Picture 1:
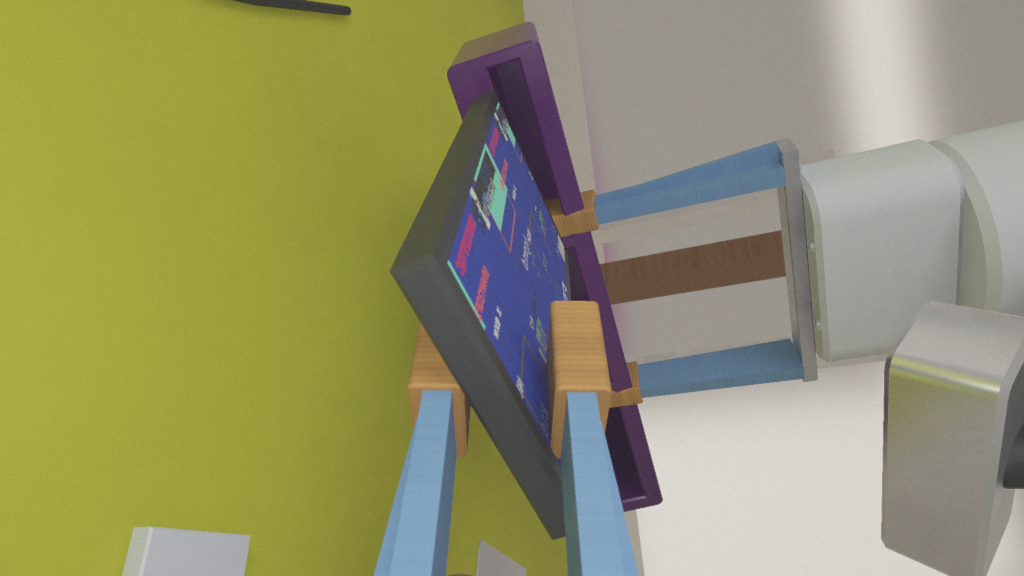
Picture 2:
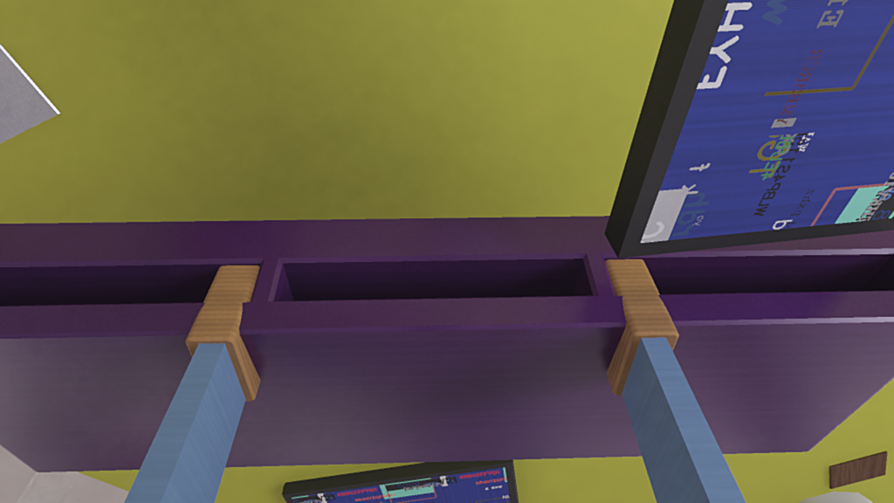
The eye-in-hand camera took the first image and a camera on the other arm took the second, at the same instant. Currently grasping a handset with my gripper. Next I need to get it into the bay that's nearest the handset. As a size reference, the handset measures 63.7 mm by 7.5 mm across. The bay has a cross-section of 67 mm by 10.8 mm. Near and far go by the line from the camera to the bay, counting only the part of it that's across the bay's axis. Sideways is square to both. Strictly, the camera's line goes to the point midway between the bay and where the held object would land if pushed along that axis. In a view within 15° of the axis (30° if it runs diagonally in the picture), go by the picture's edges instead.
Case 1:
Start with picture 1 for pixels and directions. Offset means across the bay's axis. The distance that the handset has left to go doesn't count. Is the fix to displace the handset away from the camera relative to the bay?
No
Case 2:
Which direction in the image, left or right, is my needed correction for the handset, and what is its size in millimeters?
Right, 3.1 mm
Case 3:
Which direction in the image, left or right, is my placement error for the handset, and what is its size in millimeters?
Left, 3.1 mm
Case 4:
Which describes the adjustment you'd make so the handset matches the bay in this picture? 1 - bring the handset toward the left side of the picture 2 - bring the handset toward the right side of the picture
2
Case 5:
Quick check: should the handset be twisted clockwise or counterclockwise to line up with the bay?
clockwise
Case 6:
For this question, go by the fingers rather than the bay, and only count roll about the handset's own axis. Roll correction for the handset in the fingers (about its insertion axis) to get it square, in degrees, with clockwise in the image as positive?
25°
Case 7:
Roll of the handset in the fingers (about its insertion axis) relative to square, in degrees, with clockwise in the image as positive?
-25°
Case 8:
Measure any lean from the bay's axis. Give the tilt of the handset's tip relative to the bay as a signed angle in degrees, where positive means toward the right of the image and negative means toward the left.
+2°
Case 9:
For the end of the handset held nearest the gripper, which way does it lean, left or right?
left
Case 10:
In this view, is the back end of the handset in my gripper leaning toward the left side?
Yes
